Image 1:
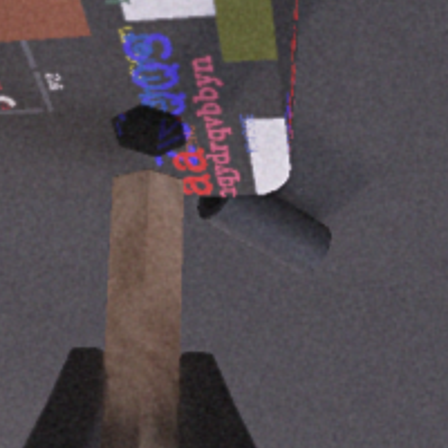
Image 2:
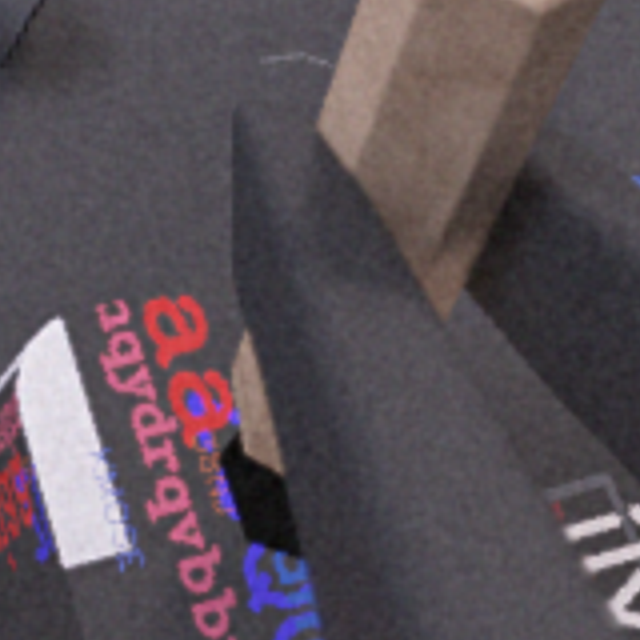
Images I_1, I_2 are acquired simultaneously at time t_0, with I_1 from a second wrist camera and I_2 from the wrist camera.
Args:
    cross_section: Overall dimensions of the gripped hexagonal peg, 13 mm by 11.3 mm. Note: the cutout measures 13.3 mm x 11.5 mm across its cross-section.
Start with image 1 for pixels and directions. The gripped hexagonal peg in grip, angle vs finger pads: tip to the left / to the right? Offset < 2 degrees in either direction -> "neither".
neither

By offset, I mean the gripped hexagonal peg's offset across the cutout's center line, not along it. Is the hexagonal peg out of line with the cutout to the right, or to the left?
right

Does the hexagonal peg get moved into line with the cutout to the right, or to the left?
left

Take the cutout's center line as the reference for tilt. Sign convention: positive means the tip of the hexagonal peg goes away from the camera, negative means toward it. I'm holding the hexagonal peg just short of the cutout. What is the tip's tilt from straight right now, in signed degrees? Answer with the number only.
-11

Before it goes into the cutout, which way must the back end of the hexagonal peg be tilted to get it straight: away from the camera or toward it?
The back end must be tilted 11° toward the camera.

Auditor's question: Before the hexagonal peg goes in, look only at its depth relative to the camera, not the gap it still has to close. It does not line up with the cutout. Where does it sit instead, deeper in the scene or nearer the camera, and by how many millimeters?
Deeper in the scene, 4 mm

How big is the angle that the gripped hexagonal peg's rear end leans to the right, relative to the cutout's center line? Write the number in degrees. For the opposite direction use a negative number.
6

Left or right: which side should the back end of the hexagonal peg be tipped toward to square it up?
Left

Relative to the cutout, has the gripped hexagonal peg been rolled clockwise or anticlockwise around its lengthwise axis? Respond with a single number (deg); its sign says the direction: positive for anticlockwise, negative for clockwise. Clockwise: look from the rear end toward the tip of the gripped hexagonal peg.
-14

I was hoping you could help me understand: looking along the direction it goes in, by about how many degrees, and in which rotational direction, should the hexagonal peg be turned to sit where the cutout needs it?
14° counterclockwise

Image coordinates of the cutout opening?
(149, 131)

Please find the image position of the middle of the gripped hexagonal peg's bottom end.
(147, 185)

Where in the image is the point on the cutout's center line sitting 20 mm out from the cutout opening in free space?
(133, 232)

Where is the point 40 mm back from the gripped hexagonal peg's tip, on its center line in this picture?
(139, 427)

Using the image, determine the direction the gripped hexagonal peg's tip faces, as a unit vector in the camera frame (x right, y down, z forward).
[0.04, -0.95, 0.30]

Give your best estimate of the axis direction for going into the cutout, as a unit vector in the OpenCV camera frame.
[0.13, -0.87, 0.48]

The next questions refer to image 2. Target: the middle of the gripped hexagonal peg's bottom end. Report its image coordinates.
(302, 415)

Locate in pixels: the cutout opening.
(291, 482)

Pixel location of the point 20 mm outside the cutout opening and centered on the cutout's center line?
(369, 436)

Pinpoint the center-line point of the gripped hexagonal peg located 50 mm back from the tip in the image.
(435, 98)

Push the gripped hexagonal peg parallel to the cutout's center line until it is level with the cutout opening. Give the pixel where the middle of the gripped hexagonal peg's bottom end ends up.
(274, 434)

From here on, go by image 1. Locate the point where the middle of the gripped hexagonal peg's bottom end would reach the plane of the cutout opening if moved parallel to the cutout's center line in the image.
(153, 147)

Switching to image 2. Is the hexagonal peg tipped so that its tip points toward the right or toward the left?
Its tip points toward the right.

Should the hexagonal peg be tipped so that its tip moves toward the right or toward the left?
Its tip should move toward the left.
